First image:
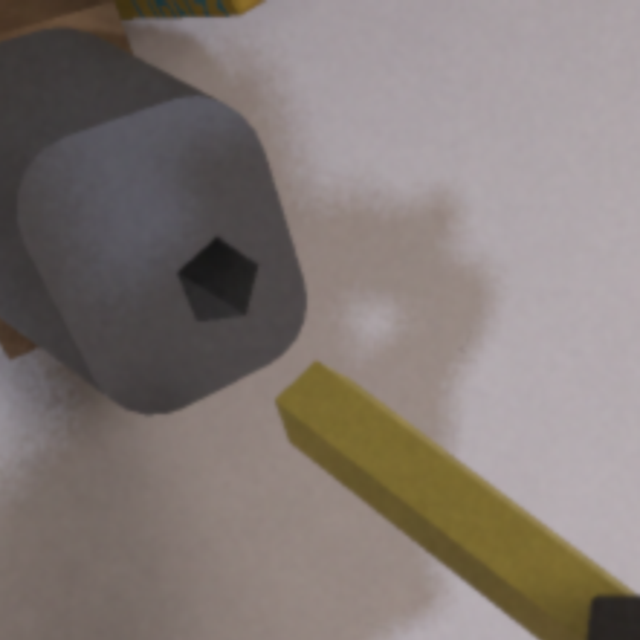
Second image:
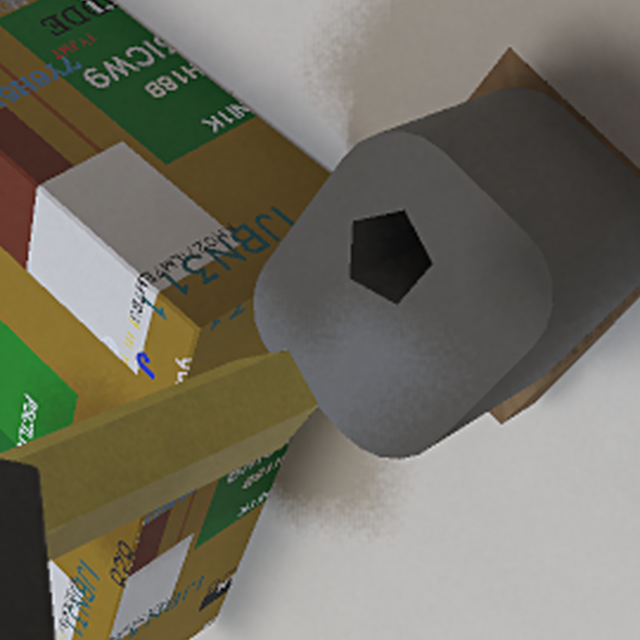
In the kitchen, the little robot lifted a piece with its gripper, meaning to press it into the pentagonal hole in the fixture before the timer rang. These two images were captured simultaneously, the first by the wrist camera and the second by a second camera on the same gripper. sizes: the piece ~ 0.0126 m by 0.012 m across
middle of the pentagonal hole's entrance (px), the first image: (219, 282)
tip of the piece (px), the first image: (314, 402)
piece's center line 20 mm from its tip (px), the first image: (411, 477)
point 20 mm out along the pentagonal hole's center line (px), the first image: (298, 332)
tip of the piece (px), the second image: (271, 396)
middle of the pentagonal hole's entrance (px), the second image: (386, 256)
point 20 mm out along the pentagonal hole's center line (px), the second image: (306, 292)
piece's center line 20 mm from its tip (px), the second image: (181, 435)
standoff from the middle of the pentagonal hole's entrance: 38.0 mm
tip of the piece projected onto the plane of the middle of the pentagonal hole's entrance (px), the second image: (428, 314)
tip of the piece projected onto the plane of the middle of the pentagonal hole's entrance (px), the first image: (157, 298)
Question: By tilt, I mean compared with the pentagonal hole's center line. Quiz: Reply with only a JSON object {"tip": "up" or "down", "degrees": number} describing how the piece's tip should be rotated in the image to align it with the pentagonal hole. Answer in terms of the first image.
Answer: {"tip": "down", "degrees": 4}
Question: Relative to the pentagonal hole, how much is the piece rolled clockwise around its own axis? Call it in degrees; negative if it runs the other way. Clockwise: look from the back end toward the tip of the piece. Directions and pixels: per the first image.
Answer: -2
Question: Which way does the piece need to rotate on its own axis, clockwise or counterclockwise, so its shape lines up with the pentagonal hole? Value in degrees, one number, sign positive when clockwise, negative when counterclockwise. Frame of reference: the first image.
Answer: 2
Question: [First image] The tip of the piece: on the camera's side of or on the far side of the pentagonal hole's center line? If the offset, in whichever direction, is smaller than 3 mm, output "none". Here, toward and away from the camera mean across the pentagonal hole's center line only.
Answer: camera's side
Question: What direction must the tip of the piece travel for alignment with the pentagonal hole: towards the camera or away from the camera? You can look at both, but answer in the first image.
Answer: away
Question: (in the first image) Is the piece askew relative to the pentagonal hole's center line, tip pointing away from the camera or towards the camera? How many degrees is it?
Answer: 5 degrees towards
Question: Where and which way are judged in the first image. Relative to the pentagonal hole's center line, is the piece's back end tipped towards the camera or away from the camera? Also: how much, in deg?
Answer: 5 degrees away
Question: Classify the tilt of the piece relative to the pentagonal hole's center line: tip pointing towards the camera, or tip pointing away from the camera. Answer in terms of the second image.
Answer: away
